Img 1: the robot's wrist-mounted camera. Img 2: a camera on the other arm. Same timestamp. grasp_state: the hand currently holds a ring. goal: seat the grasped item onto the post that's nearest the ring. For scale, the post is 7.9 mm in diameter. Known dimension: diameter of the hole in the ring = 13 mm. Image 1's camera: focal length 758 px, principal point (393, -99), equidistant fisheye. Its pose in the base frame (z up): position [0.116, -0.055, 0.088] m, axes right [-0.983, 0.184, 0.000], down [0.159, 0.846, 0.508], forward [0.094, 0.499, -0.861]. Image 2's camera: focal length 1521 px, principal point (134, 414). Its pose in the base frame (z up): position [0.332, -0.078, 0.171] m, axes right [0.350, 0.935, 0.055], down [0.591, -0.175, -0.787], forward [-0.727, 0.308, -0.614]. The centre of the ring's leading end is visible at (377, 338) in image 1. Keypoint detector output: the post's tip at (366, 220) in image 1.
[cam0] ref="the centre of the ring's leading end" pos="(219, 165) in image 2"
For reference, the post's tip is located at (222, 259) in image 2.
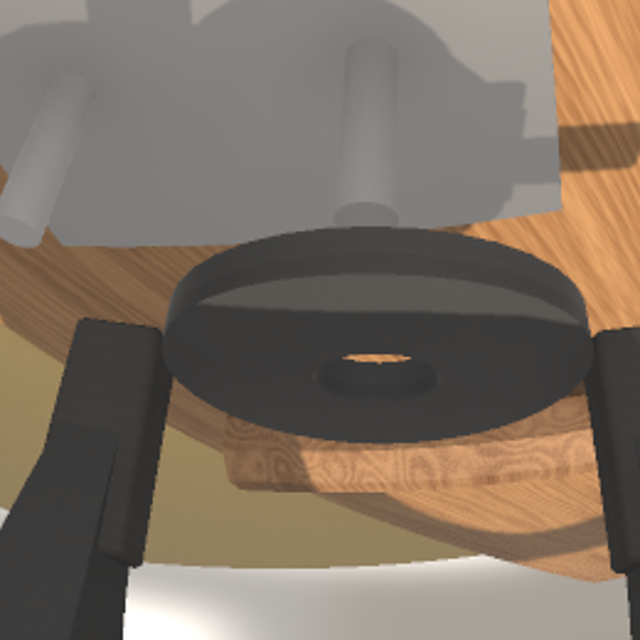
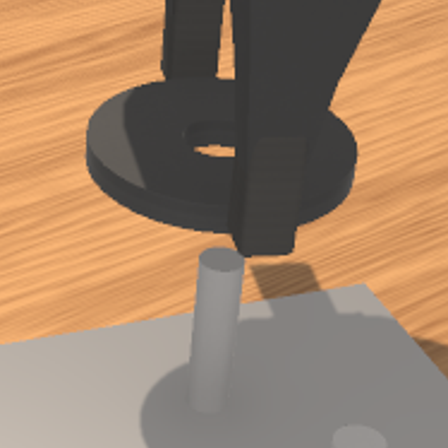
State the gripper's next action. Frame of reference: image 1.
It's lined up and straight, so push it straight on.
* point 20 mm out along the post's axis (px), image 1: (362, 367)
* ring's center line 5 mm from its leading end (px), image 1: (377, 379)
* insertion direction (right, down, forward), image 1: [0.00, -0.51, 0.86]
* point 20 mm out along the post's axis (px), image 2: (233, 153)
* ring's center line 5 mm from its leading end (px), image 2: (222, 137)
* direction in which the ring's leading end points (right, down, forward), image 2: [-0.05, 0.79, 0.61]
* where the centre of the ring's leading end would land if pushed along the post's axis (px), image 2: (210, 254)
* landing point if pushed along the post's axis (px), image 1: (379, 212)

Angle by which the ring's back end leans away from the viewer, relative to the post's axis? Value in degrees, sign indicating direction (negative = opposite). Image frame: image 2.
0

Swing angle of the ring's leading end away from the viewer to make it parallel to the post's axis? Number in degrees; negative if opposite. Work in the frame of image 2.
0

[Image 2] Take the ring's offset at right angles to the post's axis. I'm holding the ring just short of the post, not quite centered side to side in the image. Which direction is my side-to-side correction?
Rightward.
